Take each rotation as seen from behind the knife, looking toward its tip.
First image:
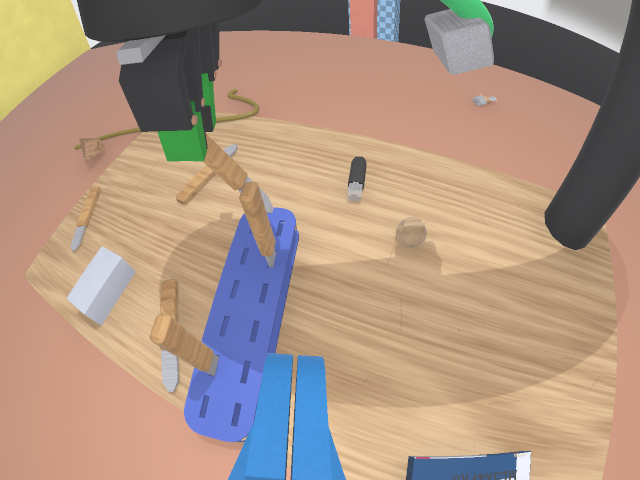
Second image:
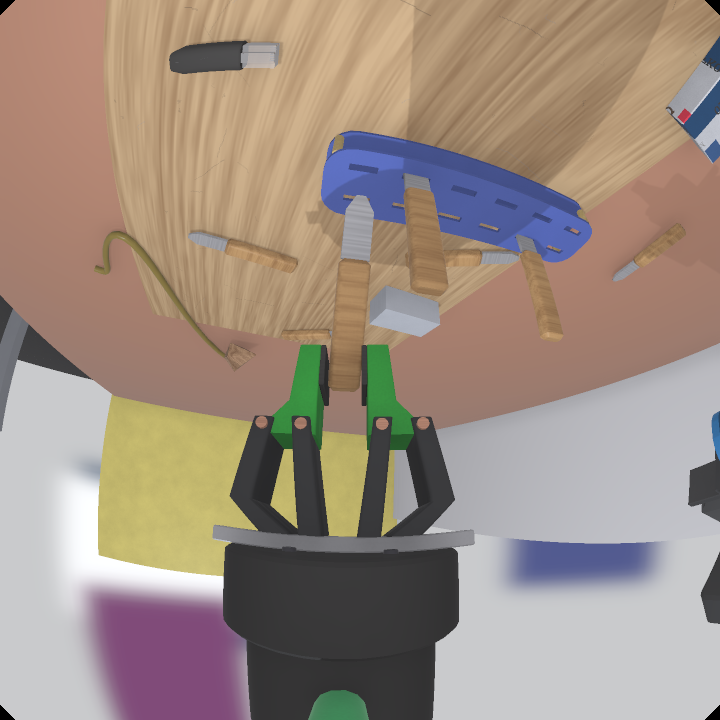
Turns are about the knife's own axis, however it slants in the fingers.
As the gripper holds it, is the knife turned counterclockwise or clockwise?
clockwise
